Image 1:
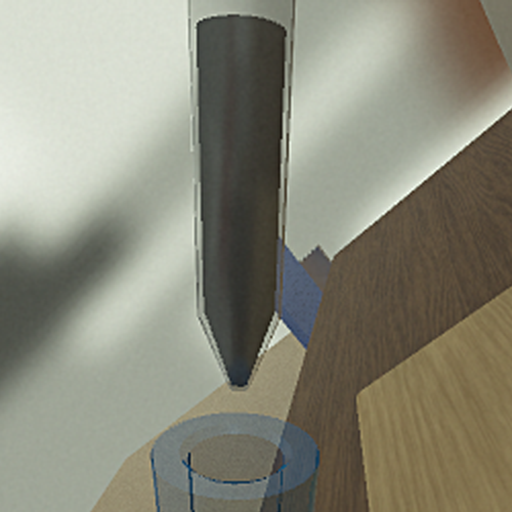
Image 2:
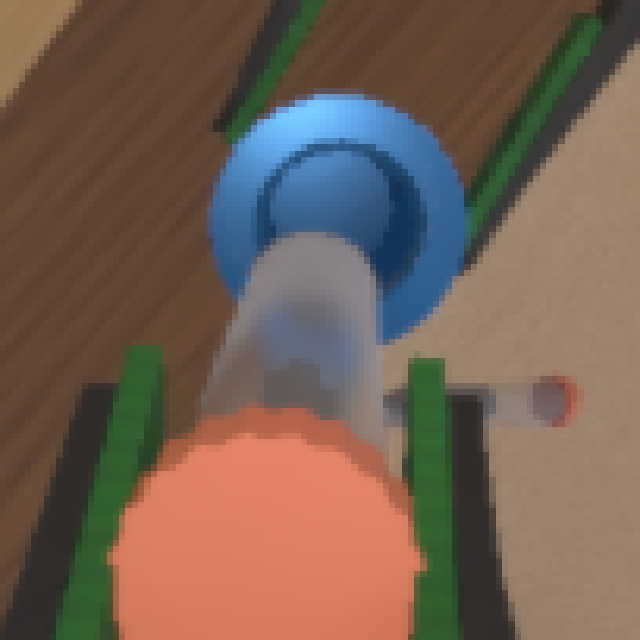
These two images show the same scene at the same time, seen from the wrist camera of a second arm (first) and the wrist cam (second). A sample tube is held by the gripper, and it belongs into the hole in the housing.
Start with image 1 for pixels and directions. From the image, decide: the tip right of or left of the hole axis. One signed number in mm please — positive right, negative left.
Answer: 1

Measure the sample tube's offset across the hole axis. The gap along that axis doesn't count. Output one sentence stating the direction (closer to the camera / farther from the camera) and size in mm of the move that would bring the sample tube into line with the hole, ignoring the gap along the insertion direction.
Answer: Move it 6 mm closer to the camera.

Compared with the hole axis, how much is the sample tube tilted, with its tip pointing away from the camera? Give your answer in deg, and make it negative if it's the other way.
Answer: -6
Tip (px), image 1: (238, 388)
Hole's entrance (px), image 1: (236, 450)
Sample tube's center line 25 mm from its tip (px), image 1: (239, 237)
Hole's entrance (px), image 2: (339, 225)
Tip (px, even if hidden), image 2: (315, 274)
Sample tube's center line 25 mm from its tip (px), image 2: (307, 323)
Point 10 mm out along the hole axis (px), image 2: (342, 232)
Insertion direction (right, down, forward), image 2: [-0.06, -0.07, 1.00]
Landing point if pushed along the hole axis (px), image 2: (313, 265)
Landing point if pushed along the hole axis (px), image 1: (238, 435)

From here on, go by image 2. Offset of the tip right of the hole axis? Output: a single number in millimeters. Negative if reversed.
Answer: -3

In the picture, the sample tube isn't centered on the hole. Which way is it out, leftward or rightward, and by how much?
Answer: Leftward, 3 mm
